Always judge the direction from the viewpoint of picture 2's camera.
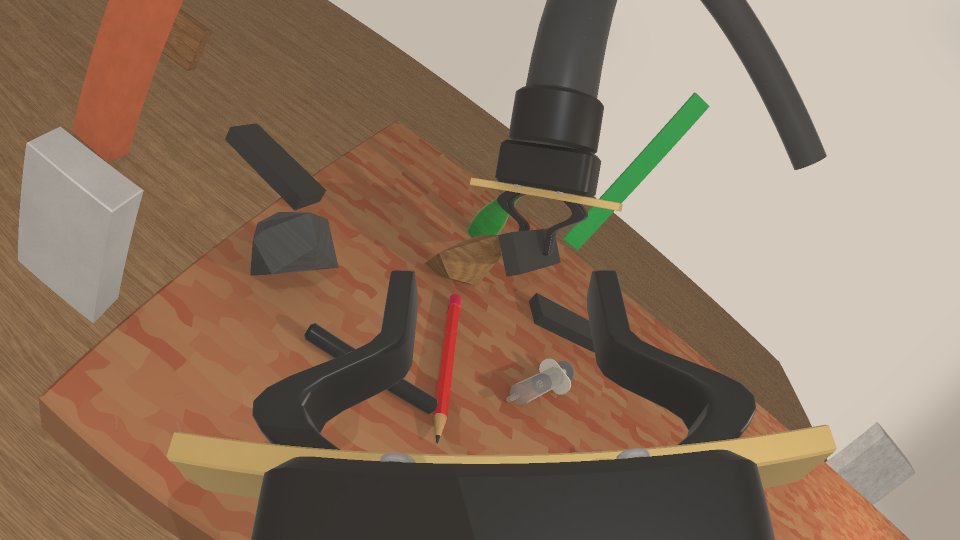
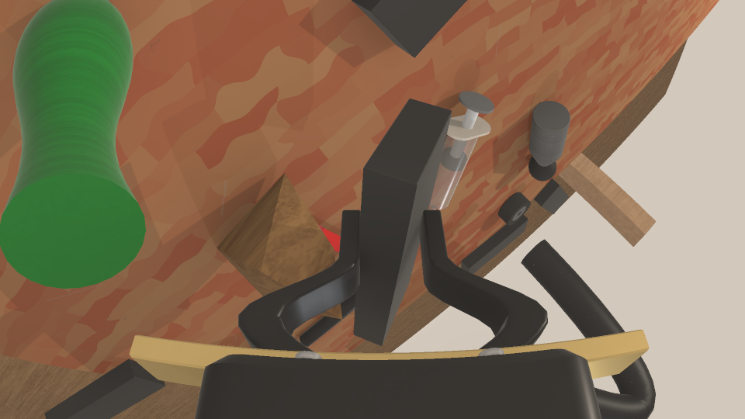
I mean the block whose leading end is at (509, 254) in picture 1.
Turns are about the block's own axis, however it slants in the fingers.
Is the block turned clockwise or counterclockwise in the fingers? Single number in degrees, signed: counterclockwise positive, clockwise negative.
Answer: -22
